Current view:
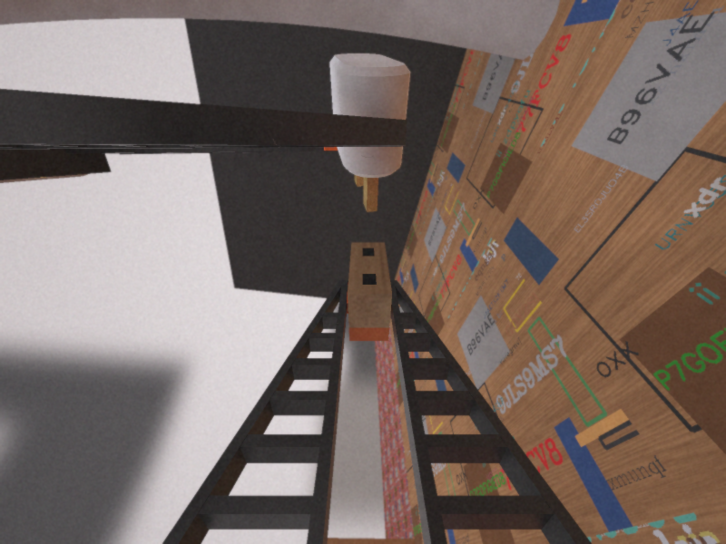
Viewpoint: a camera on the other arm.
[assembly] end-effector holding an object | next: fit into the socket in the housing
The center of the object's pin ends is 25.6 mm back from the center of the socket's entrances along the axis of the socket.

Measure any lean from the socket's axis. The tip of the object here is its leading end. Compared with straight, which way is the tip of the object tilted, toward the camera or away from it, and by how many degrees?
Away from the camera, 10°
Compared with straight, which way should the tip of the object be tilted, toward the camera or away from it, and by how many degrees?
Toward the camera, 10°
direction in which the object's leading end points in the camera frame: [0.00, 0.73, 0.68]
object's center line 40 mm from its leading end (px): x=365, y=76
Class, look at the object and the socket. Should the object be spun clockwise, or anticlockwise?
clockwise
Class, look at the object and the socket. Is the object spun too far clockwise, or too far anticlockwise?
anticlockwise
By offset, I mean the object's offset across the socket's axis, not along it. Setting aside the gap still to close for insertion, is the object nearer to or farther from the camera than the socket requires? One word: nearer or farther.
farther
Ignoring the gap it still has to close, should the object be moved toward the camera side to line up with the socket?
Yes
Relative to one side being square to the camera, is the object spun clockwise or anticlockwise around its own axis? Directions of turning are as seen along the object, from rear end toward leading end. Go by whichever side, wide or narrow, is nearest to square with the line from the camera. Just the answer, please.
anticlockwise
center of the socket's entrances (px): x=368, y=264
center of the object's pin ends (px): x=364, y=194
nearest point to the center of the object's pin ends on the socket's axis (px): x=369, y=205
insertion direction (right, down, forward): [0.00, 0.84, 0.55]
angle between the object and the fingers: 87°
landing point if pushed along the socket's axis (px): x=364, y=249
